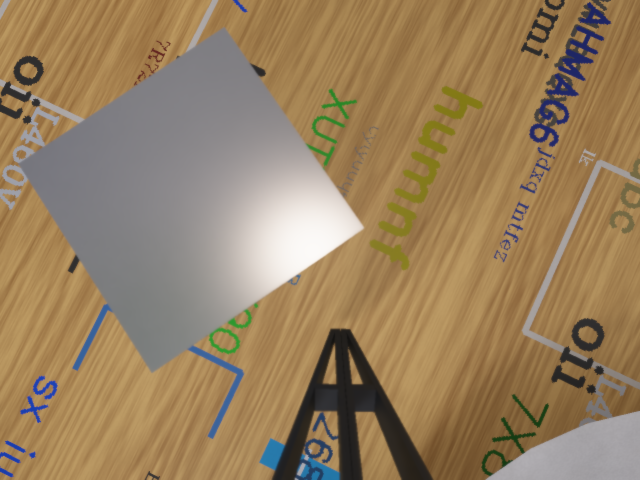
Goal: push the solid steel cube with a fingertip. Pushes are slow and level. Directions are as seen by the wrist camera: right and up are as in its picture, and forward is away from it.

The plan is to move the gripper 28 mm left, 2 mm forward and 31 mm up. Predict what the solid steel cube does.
It slides along with almost no turn.

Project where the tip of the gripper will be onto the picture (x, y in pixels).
[264, 248]

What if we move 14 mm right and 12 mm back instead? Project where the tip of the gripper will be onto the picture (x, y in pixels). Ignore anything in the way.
[384, 342]

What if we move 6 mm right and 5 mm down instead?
[356, 348]

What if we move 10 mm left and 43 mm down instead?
[312, 453]

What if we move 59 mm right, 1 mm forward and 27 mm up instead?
[501, 259]

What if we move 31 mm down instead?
[340, 419]
